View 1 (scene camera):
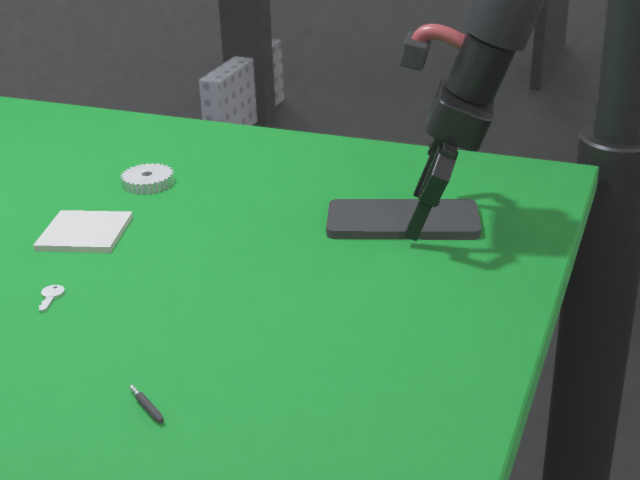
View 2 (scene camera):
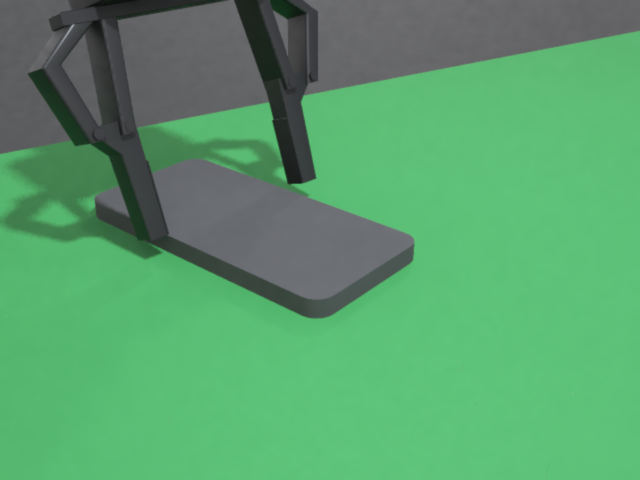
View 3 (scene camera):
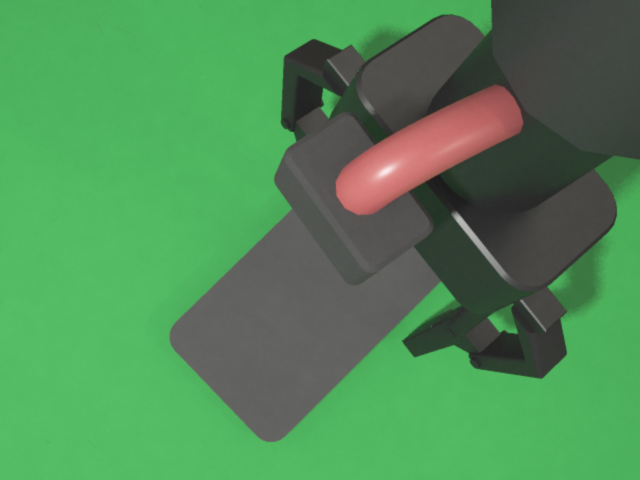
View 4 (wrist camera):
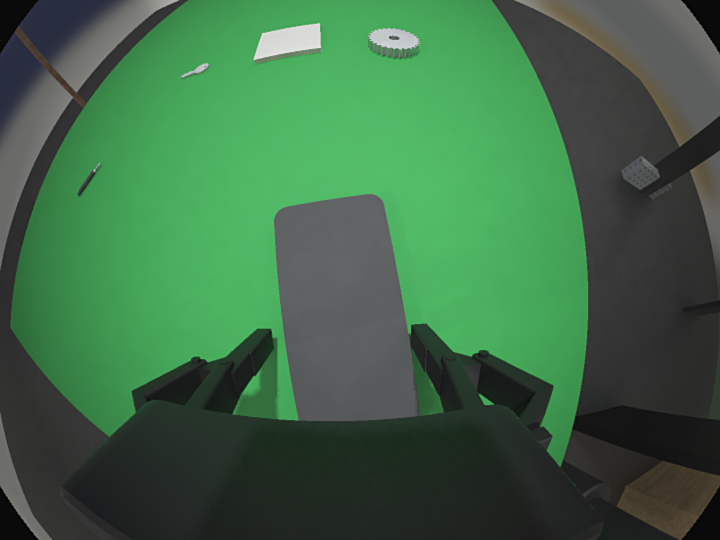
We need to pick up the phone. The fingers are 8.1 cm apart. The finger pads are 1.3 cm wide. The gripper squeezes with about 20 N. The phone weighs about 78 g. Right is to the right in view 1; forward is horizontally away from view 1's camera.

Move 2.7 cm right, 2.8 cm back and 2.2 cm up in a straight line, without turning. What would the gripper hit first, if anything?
The phone
